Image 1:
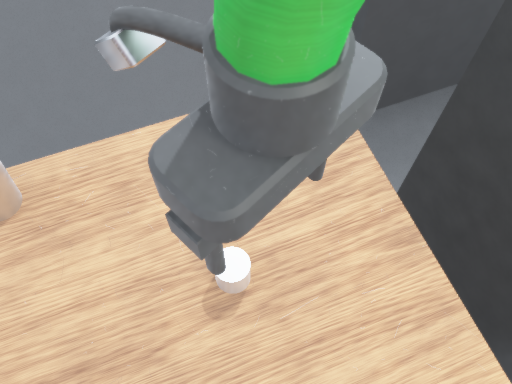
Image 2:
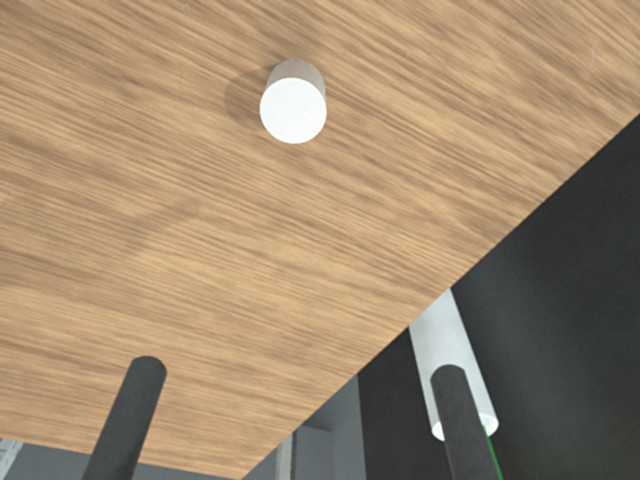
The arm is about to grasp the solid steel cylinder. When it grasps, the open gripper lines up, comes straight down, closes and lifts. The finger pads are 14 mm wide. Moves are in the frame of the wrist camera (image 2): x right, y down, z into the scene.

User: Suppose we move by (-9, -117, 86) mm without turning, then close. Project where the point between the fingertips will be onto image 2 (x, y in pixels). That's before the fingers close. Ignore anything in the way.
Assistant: (292, 116)

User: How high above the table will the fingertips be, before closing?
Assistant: 43 mm

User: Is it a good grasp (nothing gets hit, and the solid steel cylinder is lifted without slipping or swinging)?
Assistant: No

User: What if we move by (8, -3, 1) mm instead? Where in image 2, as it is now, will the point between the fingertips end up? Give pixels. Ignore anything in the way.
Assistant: (322, 357)

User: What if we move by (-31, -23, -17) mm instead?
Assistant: (195, 310)

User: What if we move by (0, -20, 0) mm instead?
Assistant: (300, 312)

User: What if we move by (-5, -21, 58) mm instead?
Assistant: (297, 287)
